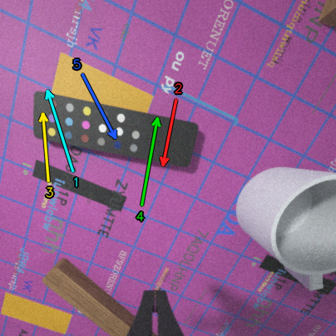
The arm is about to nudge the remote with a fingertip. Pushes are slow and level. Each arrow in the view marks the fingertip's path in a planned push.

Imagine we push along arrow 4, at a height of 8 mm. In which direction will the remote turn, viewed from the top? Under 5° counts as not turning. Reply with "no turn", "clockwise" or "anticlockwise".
anticlockwise

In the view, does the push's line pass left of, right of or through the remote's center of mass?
Right of it

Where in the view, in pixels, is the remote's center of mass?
[116, 131]

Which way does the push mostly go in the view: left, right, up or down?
up
